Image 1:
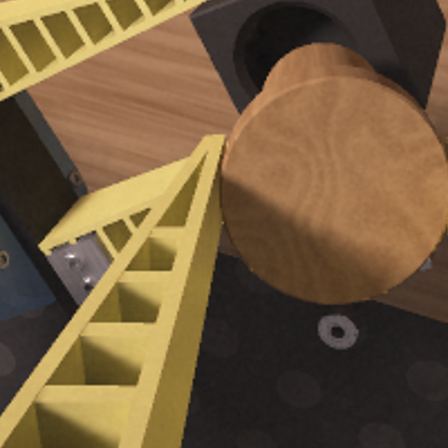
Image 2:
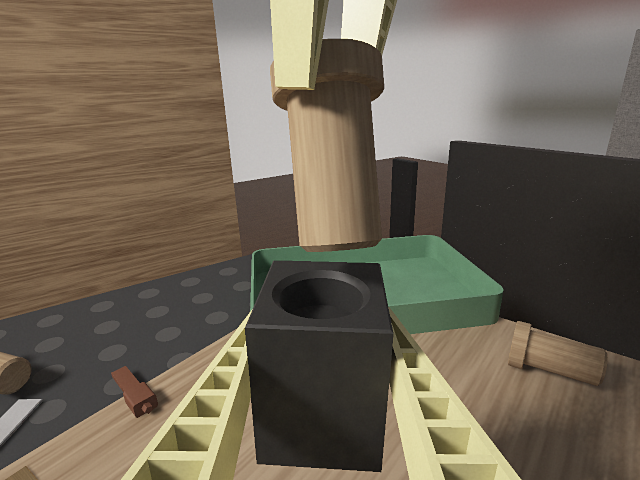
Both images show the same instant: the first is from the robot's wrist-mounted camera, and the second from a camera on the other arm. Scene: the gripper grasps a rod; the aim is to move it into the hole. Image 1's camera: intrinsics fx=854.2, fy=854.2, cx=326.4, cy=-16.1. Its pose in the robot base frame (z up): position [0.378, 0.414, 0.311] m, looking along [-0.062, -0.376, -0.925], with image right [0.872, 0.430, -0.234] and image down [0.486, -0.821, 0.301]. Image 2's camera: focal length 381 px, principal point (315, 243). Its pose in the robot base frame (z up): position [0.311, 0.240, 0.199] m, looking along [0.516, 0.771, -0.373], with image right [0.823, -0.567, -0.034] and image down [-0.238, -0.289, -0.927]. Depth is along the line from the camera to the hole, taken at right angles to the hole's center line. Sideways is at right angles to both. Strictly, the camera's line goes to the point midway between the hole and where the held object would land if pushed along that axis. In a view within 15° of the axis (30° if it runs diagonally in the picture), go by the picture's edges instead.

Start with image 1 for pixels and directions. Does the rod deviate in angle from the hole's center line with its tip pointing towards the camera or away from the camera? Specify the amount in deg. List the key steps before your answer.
Tip at (322, 101)
50 mm back along its center line: (334, 179)
If it were straight, that would be at (249, 247)
The difference has a component of 87.9 px towards the camera
At about 5.34 px/mm, that's 87.9 / 5.34 = 16.5 mm
Its rear end leans asin(16.5 / 50) = 19° that way, so its tip points away from the camera
=> Away, 19°
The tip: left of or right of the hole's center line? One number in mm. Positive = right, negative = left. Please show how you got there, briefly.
Tip at (322, 101), hole at (297, 63)
Gap along the axis ≈ 11.8 mm
Pushed straight in, it lands at (334, 77)
Its miss has a component of 39.0 px right
Scale that way ≈ 4.5 px/mm
Offset = 39.0 / 4.5 = 8.7 mm
=> 8.7
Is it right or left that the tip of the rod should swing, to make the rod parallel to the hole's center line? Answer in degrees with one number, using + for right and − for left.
7
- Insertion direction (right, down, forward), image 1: [0.22, -0.33, 0.92]
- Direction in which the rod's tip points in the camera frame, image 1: [-0.04, -0.10, 0.99]
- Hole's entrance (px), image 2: (321, 291)
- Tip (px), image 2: (341, 248)
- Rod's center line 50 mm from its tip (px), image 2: (327, 85)
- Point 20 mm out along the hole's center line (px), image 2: (321, 230)
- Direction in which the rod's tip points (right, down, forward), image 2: [0.09, 1.00, 0.04]
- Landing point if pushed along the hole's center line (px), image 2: (340, 282)
